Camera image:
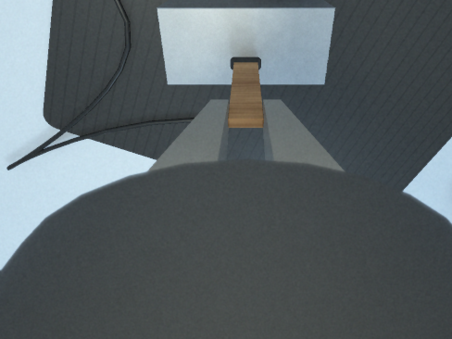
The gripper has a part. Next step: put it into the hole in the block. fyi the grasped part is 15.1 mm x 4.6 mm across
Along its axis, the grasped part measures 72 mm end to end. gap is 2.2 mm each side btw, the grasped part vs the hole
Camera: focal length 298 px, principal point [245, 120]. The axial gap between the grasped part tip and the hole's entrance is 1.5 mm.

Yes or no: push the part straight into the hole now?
Yes. It's lined up and straight, so guide it straight in.
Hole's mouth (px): [245, 63]
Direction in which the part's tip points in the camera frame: [0.00, -0.50, 0.87]
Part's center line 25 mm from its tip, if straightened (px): [245, 81]
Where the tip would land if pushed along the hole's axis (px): [245, 64]
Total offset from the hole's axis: 0.0007 m
